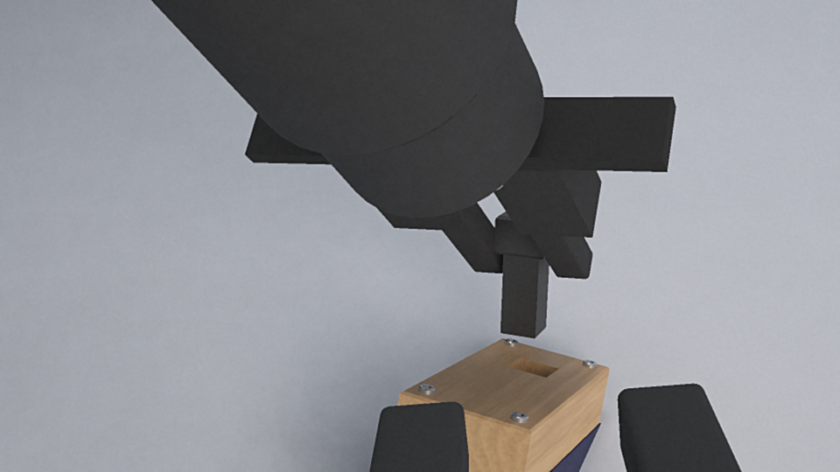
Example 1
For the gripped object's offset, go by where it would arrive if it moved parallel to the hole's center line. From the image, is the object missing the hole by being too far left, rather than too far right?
Yes
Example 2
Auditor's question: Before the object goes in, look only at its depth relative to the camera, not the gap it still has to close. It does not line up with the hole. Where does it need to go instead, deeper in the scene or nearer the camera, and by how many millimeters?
Nearer the camera, 29.2 mm
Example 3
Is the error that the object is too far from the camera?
Yes
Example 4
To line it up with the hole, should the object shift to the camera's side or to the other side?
the camera's side
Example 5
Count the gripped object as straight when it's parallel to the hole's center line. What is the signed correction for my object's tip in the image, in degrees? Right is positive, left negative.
-7.2°
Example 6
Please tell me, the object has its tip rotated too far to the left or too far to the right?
Too far to the right.
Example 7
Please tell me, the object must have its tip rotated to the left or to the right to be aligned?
To the left.
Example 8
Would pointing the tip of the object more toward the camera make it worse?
No
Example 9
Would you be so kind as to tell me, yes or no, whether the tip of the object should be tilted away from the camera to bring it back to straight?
No
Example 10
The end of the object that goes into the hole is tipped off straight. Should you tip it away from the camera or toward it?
toward
